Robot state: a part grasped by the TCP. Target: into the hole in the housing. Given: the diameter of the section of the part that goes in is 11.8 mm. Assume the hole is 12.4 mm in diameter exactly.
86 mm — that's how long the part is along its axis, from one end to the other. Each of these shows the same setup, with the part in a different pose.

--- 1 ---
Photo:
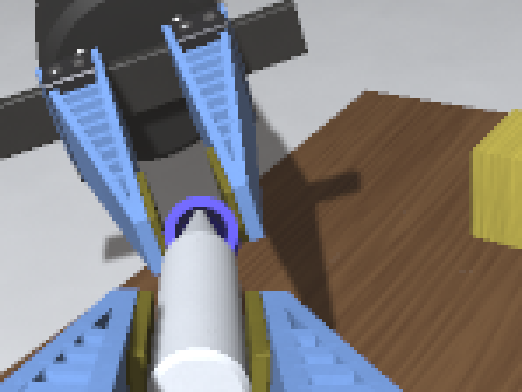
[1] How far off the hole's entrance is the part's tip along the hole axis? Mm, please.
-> Can't tell exactly when looking along the axis: probably 4 to 28 mm. A side view would settle it.

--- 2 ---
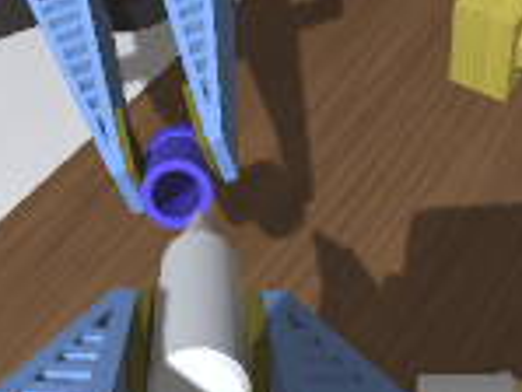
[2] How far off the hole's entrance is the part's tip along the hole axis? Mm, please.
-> Can't tell exactly when looking along the axis: probably 12 to 37 mm. A side view would settle it.

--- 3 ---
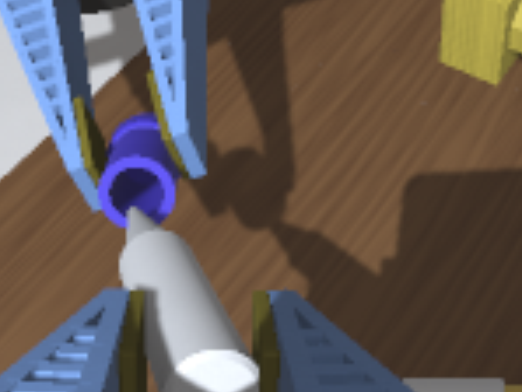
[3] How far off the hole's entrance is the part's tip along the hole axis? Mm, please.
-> Can't tell exactly from this far: probably 0 to 19 mm. A closer look would help.

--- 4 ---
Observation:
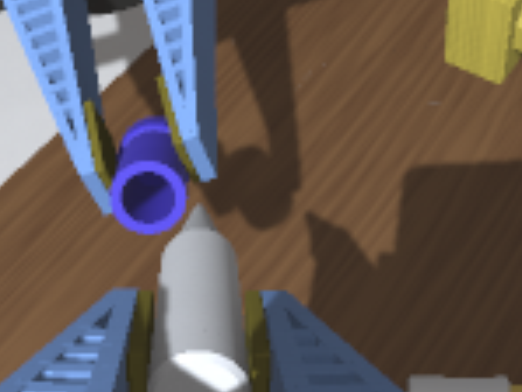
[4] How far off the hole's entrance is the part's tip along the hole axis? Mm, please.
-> Can't tell exactly from this far: probably 0 to 20 mm. A closer look would help.

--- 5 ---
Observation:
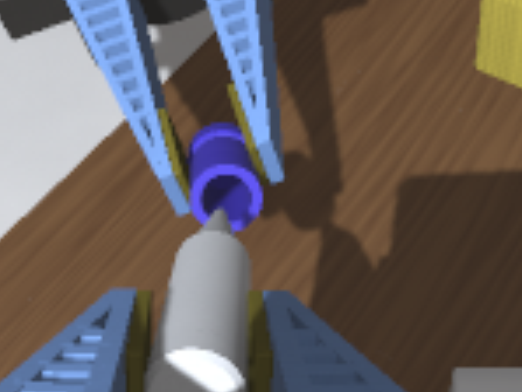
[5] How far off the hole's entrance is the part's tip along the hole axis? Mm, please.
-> Can't tell exactly from this far: probably 10 to 34 mm. A closer look would help.

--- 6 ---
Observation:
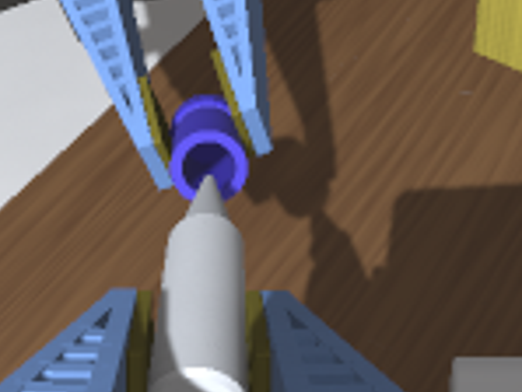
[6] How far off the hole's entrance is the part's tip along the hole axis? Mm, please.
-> Can't tell exactly when looking along the axis: probably 0 to 22 mm. A side view would settle it.

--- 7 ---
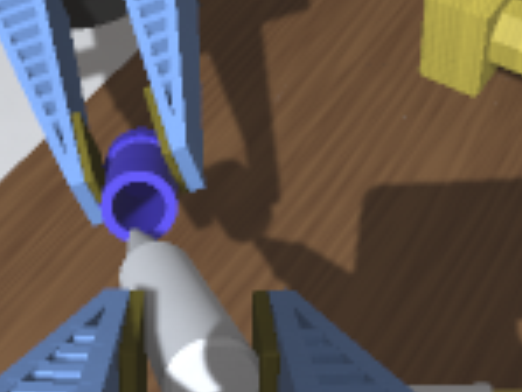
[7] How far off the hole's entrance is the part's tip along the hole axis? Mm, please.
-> Can't tell exactly from this far: probably 0 to 22 mm. A closer look would help.

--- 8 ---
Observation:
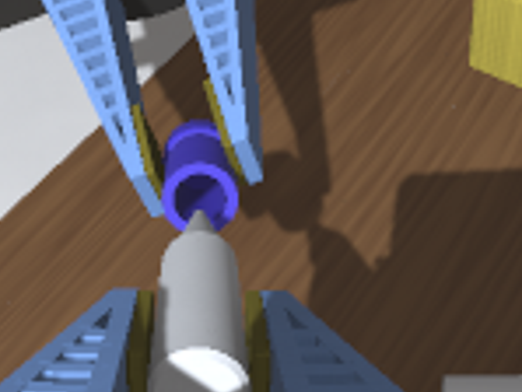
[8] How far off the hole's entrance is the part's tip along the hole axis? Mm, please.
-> Can't tell exactly from this far: probably 0 to 23 mm. A closer look would help.
